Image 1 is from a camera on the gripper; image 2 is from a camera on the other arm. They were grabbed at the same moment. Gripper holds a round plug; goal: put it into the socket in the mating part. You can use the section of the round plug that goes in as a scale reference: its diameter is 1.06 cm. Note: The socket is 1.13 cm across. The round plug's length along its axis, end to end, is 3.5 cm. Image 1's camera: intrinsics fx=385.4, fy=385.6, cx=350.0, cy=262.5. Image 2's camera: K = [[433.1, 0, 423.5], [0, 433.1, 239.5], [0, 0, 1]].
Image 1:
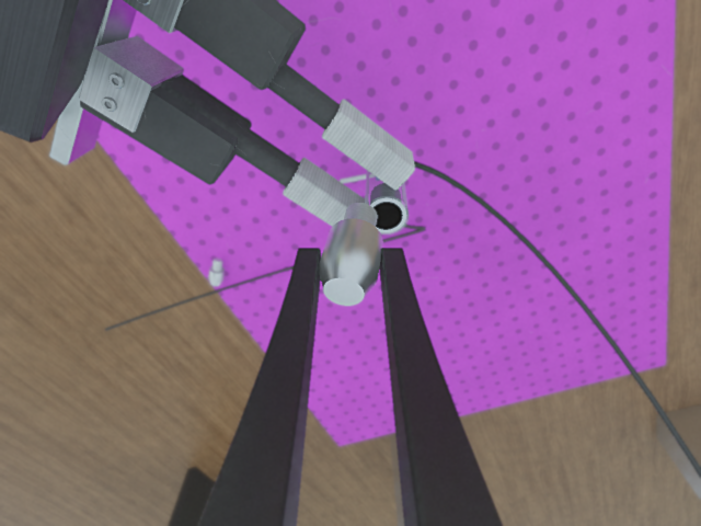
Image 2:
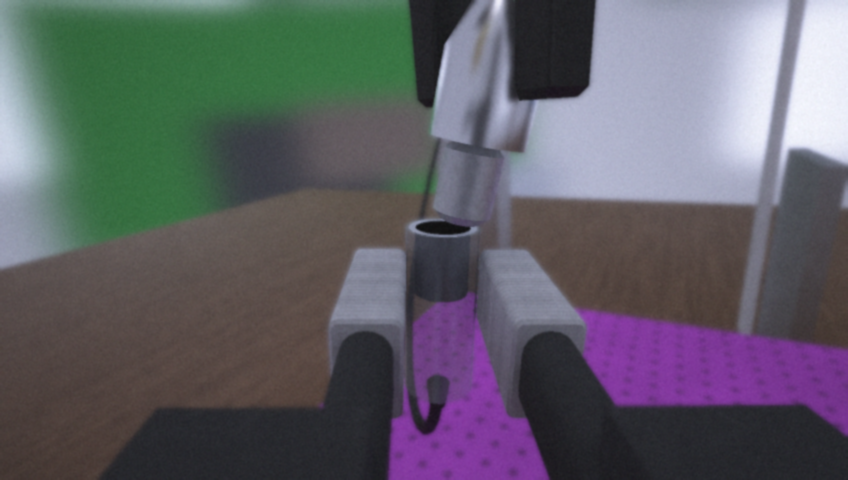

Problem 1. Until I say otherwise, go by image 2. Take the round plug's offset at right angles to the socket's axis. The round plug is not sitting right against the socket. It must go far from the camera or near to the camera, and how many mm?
Far from the camera, by 8.3 mm.
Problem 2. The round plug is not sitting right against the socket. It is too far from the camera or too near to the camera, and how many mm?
Too near to the camera, by 8.3 mm.
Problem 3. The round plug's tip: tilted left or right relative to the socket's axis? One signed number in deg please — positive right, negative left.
-9
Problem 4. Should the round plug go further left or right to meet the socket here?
left
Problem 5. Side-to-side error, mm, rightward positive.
3.2 mm
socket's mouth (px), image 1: (386, 216)
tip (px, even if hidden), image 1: (361, 212)
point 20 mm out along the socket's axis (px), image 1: (387, 249)
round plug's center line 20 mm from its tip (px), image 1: (352, 253)
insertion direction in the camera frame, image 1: [0.05, -0.61, 0.79]
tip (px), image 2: (459, 220)
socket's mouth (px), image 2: (442, 227)
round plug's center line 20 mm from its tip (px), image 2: (484, 106)
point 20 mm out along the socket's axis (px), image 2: (446, 125)
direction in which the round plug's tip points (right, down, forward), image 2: [-0.18, 0.94, 0.29]
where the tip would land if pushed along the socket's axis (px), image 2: (459, 239)
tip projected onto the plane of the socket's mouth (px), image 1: (362, 207)
